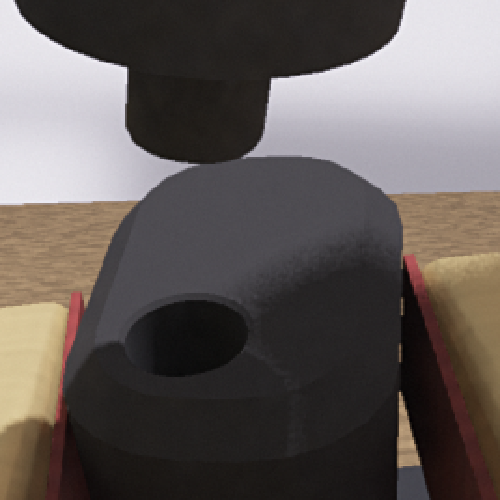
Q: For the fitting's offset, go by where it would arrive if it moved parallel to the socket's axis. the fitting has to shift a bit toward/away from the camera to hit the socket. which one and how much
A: away, 3.9 mm
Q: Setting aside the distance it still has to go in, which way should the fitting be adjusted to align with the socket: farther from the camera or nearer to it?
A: Farther
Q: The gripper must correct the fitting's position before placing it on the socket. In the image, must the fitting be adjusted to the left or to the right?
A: To the left
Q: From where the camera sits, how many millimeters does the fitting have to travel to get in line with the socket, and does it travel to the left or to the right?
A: 1.7 mm, to the left
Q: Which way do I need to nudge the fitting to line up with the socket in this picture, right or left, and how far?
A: Left, 1.7 mm
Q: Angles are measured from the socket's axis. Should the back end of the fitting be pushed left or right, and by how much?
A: Left, 11.4°
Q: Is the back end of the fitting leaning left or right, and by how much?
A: Right, 11.4°
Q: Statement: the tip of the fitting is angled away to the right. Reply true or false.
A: false
